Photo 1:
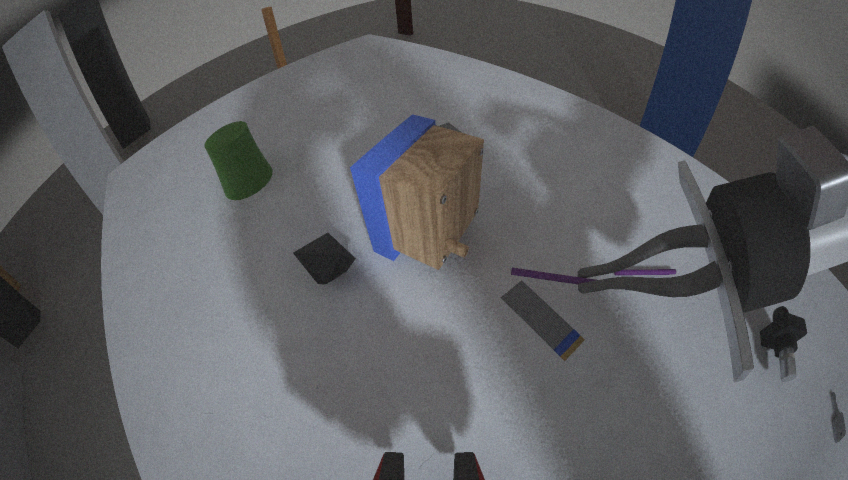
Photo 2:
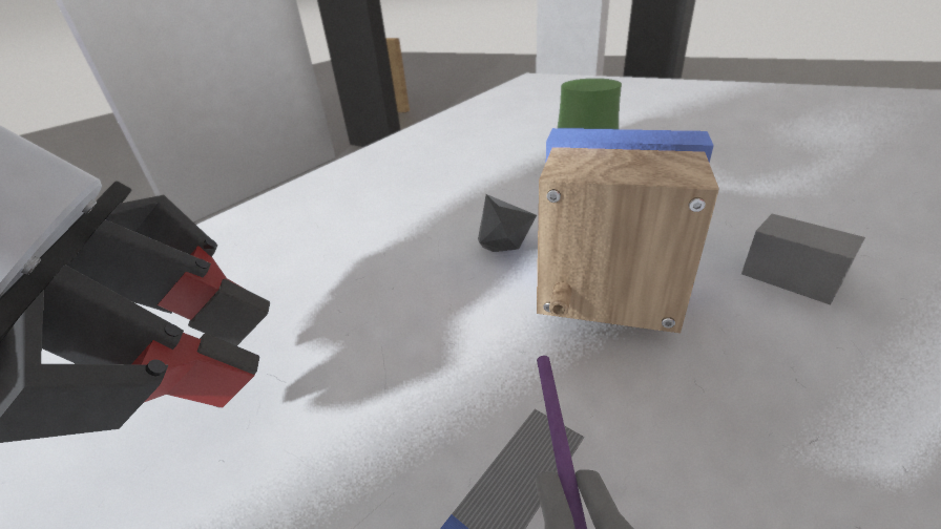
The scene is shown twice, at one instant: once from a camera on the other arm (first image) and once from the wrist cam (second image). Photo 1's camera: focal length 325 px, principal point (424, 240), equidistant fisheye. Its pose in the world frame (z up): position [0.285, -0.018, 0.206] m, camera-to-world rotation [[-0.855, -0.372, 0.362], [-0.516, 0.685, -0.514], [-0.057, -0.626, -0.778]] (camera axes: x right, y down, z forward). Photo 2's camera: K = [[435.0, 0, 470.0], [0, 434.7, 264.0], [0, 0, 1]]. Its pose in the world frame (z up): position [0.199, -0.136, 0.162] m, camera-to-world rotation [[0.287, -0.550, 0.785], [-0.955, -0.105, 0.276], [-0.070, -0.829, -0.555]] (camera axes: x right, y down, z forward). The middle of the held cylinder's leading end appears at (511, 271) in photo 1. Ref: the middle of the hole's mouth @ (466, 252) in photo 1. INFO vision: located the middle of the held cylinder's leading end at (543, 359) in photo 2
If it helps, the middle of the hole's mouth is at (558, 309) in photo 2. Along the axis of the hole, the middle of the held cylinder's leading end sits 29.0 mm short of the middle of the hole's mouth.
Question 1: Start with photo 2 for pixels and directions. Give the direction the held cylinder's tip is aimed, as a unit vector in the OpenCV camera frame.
[-0.01, -0.55, 0.84]
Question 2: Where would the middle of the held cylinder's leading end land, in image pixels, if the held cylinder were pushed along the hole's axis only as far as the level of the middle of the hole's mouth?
(554, 304)
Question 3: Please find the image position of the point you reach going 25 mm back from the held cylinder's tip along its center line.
(556, 424)
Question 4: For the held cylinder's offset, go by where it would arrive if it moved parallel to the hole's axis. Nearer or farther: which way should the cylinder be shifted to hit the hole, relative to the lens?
Farther
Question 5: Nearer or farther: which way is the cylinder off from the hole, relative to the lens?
Nearer
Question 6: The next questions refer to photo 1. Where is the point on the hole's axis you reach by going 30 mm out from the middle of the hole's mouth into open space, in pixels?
(513, 272)
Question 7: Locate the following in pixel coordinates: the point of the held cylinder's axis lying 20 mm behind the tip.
(545, 276)
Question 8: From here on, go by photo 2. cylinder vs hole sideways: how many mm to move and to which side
2 mm, right
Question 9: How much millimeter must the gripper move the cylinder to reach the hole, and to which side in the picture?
2 mm to the right
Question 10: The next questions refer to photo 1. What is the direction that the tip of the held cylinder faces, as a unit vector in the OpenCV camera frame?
[-0.97, -0.14, 0.20]
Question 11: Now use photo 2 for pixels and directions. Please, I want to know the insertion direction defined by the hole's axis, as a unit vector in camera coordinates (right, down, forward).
[0.29, -0.55, 0.78]
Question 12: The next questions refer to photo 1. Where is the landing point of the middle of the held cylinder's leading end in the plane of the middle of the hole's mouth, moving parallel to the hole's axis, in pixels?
(465, 251)
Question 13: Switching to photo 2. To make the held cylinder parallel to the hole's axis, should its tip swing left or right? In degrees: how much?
17 degrees right
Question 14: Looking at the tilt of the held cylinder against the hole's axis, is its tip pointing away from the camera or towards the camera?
away
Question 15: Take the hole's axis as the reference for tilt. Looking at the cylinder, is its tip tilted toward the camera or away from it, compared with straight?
away
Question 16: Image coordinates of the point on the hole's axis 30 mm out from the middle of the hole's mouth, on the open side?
(546, 367)
